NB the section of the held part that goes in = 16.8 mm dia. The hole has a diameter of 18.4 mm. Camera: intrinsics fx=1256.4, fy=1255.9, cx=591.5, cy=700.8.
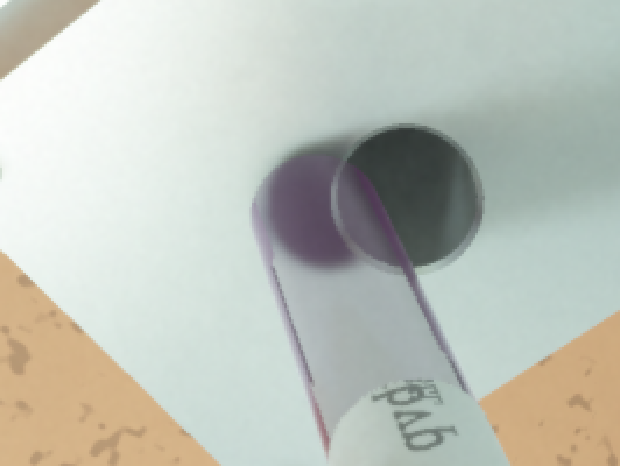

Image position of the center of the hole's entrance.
(408, 203)

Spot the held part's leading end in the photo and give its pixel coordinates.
(315, 216)

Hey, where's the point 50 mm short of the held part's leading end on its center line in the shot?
(404, 434)

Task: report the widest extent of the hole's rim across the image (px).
142 px

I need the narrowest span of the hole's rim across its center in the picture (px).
138 px

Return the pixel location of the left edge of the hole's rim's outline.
(338, 210)

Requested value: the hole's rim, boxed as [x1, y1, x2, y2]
[337, 130, 477, 270]

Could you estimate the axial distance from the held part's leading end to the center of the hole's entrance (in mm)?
1 mm

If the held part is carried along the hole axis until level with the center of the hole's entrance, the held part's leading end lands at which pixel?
(315, 212)

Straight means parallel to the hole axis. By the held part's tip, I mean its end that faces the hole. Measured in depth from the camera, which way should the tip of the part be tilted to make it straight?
Away from the camera

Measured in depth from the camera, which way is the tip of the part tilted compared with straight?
Toward the camera

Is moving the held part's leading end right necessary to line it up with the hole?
Yes

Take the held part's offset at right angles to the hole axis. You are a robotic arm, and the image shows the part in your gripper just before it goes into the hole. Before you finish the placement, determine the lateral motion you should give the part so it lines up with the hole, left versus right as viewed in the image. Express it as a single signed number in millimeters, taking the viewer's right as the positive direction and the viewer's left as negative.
+12 mm

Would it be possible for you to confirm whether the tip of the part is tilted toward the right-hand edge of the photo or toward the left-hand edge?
It is tilted toward the left-hand edge.
